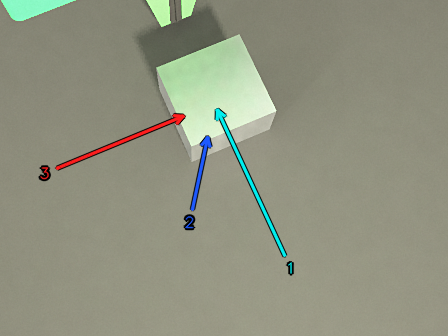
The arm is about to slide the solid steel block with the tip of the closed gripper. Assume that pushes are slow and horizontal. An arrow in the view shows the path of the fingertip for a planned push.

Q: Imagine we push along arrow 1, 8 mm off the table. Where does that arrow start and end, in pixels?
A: From [284, 255] to [217, 110]

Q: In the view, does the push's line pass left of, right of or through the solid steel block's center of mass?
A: Through it

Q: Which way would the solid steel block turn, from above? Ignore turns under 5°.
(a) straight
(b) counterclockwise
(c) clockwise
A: a
